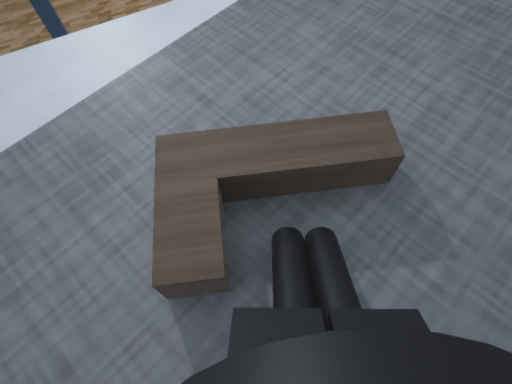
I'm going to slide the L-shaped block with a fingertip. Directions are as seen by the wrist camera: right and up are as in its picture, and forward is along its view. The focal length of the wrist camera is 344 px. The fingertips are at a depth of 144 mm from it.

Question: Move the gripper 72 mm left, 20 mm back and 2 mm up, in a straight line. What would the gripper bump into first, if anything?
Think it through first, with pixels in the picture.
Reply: Path of the gripper's tip: [303, 238] to [113, 239]
Height above the table: 5 mm to 26 mm
After 18 mm, a finger hits the L-shaped block at [224, 277].
Answer: The L-shaped block
